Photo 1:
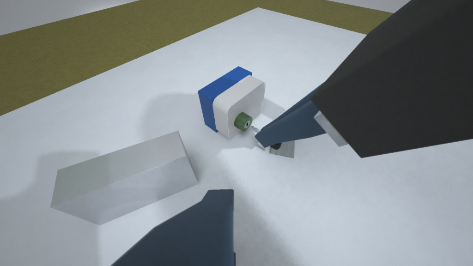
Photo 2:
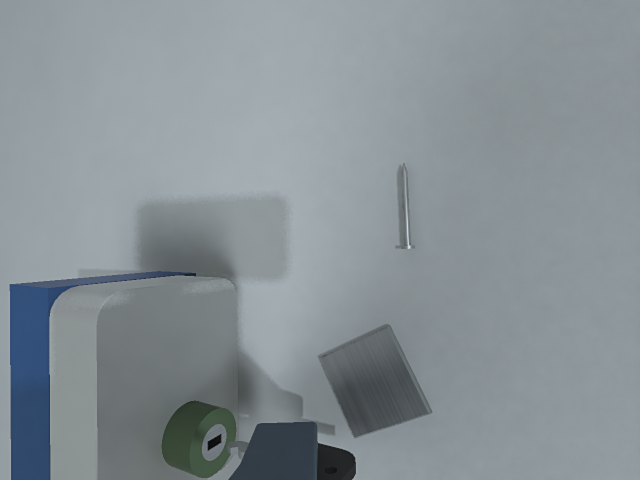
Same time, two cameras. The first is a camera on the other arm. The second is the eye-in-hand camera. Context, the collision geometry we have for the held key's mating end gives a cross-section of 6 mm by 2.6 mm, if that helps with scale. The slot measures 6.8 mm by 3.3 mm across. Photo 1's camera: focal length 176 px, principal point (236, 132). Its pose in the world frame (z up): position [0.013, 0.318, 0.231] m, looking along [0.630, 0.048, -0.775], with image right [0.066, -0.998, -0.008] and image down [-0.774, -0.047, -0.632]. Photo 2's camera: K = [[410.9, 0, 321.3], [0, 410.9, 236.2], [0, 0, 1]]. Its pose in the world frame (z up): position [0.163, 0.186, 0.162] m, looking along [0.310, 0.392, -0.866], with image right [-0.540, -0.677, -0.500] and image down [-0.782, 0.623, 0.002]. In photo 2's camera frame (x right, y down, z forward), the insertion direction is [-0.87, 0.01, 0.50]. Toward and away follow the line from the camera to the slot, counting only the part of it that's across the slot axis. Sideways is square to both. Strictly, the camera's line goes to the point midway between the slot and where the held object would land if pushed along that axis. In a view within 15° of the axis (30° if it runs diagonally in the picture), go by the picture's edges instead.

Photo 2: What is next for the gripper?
It's lined up and straight, so slide it straight in.
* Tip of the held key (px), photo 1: (251, 126)
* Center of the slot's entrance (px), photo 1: (247, 124)
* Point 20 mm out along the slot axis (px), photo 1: (259, 132)
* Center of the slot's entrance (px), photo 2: (214, 442)
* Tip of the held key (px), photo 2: (229, 446)
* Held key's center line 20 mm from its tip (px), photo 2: (275, 460)
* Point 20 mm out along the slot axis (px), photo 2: (258, 456)
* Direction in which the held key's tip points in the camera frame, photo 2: [-0.87, 0.03, 0.50]
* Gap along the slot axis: 6.8 mm
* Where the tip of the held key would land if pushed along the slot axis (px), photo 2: (214, 441)
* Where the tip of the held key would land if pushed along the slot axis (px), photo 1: (247, 124)
